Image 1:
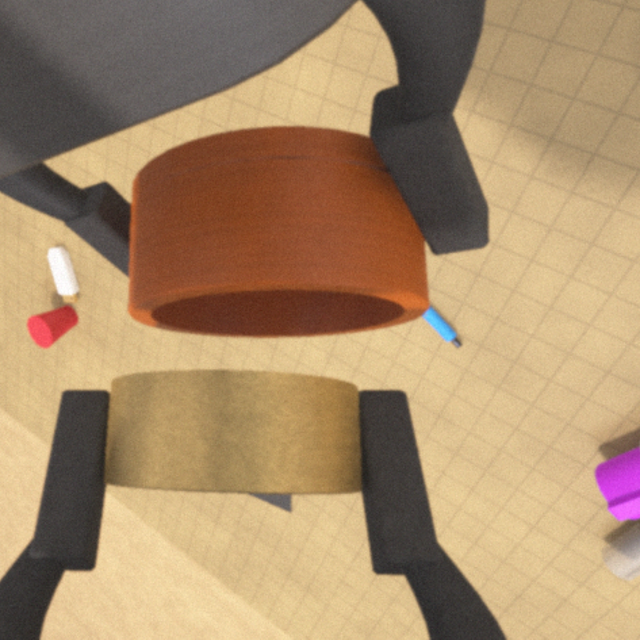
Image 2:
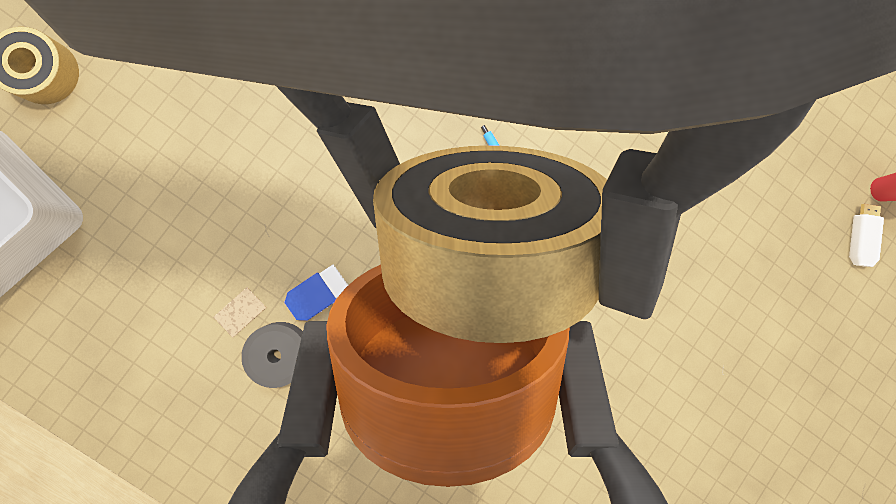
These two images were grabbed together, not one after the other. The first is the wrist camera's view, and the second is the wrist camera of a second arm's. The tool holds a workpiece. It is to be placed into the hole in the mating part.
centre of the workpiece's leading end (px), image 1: (233, 387)
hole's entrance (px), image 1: (275, 317)
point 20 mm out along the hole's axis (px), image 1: (277, 429)
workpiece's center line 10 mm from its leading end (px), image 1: (232, 442)
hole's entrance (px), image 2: (447, 310)
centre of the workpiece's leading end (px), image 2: (490, 264)
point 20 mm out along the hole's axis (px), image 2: (447, 231)
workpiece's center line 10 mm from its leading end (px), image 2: (492, 222)
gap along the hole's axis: 12.4 mm
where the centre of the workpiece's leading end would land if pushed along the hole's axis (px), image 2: (487, 311)
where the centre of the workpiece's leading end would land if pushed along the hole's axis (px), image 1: (233, 321)

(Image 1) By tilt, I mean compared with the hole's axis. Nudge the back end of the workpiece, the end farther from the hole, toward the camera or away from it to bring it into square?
Away from it

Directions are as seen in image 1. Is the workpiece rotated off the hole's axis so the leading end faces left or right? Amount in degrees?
1 deg right

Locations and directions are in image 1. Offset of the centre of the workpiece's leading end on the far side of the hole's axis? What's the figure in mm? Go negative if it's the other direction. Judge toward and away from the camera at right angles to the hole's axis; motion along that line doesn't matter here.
+4.3

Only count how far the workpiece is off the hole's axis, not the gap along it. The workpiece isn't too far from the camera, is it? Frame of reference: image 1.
Yes, it is.

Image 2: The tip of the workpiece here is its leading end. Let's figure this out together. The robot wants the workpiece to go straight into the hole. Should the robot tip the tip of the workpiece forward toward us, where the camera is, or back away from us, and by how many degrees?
Forward toward us, 3 degrees.

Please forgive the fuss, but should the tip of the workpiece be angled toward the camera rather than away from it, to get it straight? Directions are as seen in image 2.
Yes
